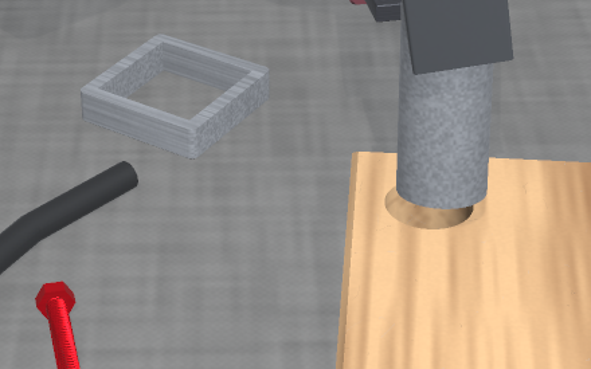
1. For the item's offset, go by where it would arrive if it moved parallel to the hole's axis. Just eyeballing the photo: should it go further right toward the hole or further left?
It should go further left.
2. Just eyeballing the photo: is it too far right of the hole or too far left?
It's too far right.
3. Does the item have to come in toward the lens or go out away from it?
out
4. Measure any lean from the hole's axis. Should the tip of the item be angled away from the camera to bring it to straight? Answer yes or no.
yes
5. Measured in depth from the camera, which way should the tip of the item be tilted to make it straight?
Away from the camera
